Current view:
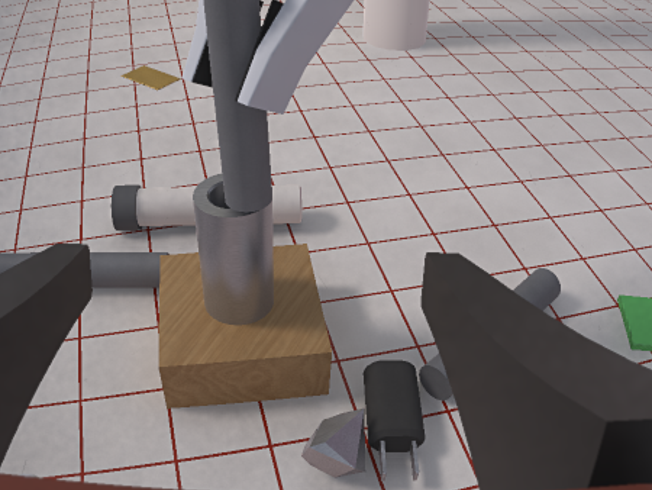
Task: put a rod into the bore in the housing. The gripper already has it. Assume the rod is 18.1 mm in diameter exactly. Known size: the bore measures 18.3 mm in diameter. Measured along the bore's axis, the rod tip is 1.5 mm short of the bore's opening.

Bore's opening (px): [232, 193]
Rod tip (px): [248, 198]
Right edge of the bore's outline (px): [256, 192]
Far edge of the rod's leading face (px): [248, 186]
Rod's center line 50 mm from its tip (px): [238, 77]
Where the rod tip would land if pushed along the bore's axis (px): [249, 201]
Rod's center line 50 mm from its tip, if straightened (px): [243, 79]
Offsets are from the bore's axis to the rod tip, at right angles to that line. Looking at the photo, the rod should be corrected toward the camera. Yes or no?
No
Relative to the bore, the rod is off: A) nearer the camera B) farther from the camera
A
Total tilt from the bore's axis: 3°
